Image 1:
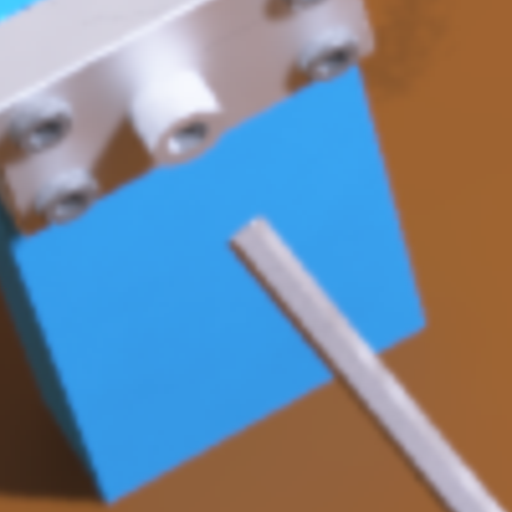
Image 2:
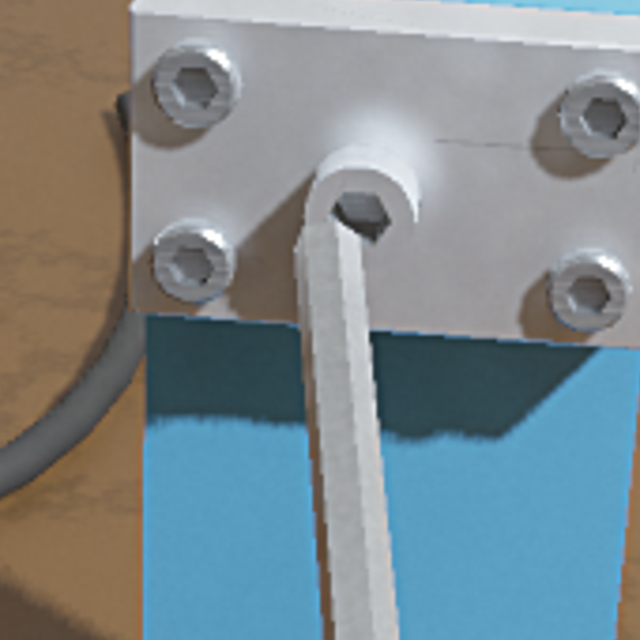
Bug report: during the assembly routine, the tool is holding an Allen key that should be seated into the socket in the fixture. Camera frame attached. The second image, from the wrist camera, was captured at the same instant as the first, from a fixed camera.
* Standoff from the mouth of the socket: 15.8 mm
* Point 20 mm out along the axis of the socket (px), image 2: (334, 316)
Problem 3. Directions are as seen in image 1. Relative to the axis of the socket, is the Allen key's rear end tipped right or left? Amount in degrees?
Right, 6°
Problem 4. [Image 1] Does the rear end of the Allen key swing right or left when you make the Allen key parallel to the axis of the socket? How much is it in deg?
Left, 6°
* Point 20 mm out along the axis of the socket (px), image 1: (277, 272)
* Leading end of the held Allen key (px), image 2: (326, 239)
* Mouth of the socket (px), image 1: (189, 137)
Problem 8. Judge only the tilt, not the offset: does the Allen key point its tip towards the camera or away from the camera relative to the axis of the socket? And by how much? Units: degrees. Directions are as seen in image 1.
Towards, 26°
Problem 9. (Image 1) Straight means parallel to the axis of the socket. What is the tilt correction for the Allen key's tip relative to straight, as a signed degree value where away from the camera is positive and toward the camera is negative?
+26°
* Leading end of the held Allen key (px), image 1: (243, 229)
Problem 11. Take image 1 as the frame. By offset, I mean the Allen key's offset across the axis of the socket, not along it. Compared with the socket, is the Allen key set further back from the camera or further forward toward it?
Further forward
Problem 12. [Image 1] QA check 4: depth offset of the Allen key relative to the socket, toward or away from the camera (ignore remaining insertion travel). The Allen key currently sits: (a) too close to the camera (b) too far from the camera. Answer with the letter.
a
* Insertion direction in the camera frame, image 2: [0.00, -0.37, 0.93]
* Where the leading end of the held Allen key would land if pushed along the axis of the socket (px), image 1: (174, 123)
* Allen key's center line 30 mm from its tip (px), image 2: (355, 581)
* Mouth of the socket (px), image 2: (359, 219)
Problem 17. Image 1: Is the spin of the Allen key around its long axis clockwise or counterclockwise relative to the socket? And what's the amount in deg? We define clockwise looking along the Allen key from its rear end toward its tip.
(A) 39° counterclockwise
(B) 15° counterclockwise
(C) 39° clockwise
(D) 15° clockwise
B
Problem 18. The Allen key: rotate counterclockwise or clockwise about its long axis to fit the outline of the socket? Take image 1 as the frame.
Clockwise
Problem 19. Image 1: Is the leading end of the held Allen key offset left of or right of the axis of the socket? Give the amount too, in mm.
Left, 0.6 mm
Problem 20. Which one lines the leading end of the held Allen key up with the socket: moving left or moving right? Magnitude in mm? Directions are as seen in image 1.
Right, 0.6 mm
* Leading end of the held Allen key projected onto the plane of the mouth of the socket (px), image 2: (346, 169)
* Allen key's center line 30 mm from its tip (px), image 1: (422, 449)
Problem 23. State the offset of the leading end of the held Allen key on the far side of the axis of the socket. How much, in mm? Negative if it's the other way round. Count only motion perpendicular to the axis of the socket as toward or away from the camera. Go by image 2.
-3.7
